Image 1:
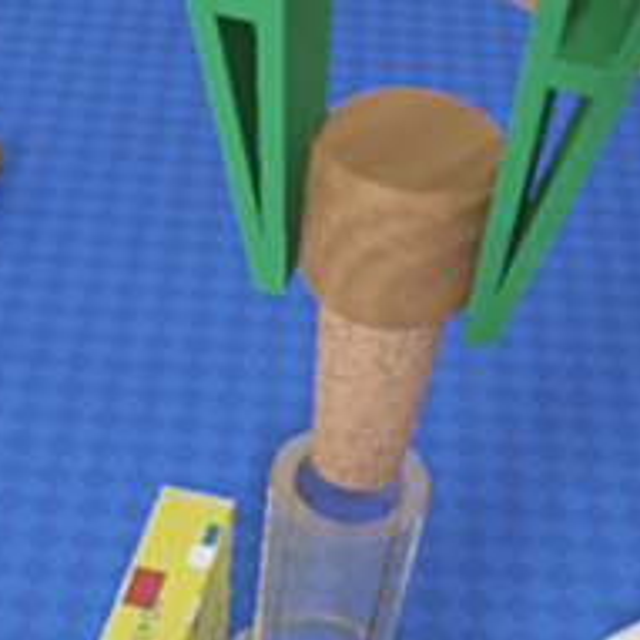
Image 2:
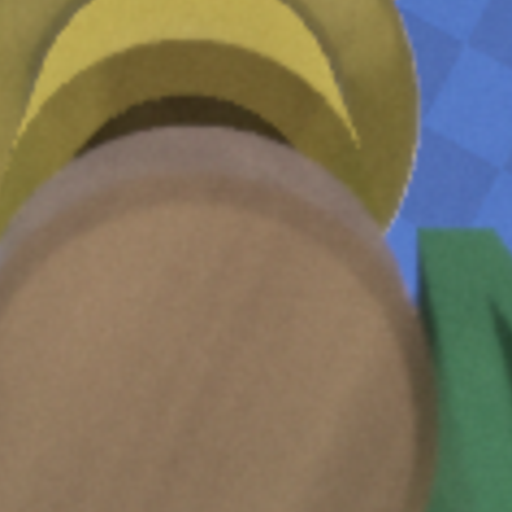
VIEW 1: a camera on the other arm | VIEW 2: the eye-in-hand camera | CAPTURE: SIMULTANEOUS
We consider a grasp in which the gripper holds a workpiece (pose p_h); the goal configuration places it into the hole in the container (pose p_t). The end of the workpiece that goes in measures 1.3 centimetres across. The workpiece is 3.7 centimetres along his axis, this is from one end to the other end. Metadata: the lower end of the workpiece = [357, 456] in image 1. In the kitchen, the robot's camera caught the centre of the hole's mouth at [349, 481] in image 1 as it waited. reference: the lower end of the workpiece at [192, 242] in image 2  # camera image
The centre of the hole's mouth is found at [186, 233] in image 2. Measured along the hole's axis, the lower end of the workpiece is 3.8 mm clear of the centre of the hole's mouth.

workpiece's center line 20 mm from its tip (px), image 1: [383, 308]
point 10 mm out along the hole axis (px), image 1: [361, 416]
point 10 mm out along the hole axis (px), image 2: [187, 272]
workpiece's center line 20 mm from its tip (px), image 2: [192, 329]
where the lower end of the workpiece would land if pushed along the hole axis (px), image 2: [192, 228]
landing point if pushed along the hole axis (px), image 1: [352, 480]
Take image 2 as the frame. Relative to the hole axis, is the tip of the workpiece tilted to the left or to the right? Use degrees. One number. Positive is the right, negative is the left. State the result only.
0
